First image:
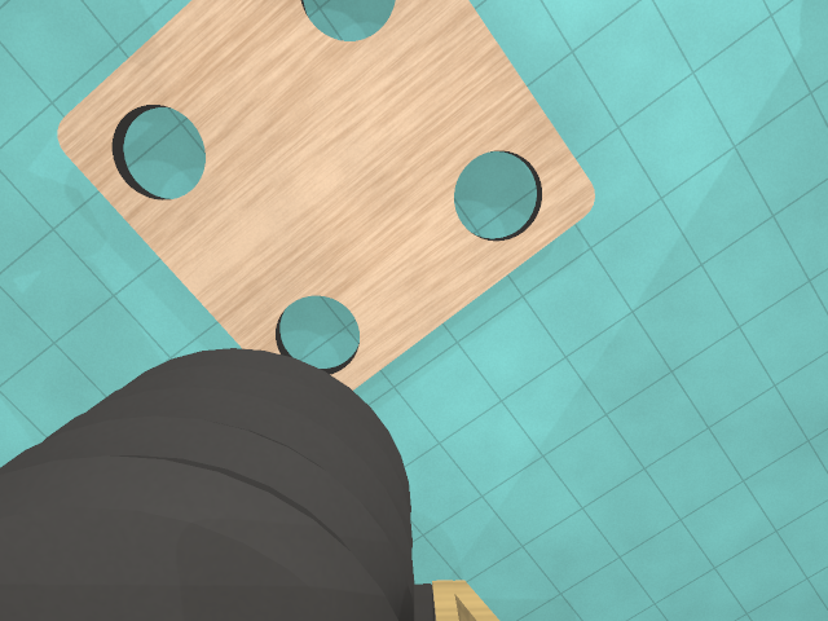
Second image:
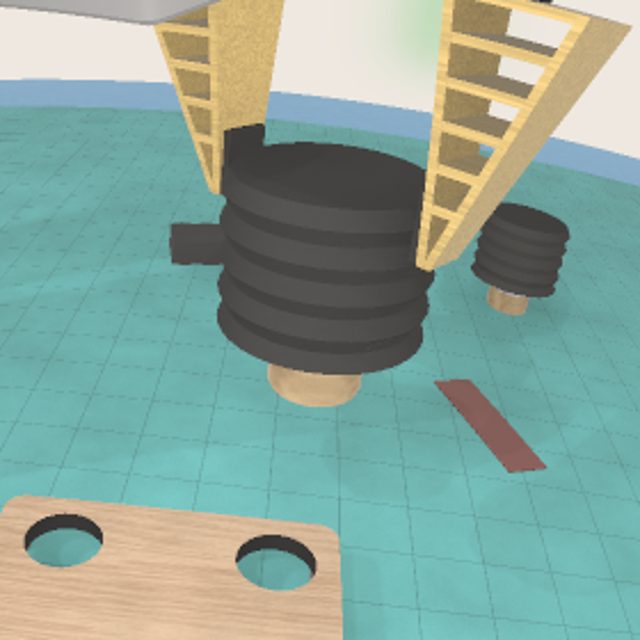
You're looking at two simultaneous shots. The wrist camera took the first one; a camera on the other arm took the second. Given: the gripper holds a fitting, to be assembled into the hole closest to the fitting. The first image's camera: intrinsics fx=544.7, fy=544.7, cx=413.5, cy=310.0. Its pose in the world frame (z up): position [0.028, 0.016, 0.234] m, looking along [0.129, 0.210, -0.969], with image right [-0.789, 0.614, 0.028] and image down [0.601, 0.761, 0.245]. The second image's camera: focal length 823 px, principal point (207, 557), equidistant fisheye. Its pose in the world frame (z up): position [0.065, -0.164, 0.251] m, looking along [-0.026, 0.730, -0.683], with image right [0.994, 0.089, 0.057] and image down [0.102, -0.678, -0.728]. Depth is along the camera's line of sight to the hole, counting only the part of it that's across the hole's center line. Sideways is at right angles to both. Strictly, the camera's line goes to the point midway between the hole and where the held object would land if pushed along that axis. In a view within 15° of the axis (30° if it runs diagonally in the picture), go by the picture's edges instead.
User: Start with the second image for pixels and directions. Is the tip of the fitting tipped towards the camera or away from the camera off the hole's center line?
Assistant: away
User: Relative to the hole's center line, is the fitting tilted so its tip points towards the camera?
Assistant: no
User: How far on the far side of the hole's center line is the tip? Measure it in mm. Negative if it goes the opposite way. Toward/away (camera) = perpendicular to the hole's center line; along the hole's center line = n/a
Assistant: 4.2
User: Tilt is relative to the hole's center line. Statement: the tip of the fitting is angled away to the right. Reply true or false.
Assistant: true
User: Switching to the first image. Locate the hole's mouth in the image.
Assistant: (317, 336)
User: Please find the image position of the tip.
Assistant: (271, 455)
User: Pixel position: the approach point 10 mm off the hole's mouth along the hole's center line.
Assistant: (313, 345)
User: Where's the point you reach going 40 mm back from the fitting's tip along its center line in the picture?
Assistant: (205, 586)
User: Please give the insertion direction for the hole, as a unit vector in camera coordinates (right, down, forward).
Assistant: [-0.03, -0.24, 0.97]
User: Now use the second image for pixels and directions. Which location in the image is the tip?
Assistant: (313, 381)
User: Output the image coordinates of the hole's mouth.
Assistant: (276, 561)
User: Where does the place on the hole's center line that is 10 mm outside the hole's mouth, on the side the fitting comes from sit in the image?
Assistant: (279, 539)
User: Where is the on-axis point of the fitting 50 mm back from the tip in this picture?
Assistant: (330, 224)
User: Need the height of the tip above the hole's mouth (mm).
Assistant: 69.2 mm
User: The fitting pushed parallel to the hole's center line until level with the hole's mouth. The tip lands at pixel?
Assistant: (286, 554)
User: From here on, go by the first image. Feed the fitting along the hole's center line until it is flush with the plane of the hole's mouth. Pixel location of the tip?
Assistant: (318, 351)
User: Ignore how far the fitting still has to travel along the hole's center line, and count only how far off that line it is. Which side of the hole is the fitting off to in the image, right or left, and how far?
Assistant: Right, 2.2 mm
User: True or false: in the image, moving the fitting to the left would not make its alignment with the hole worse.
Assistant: True
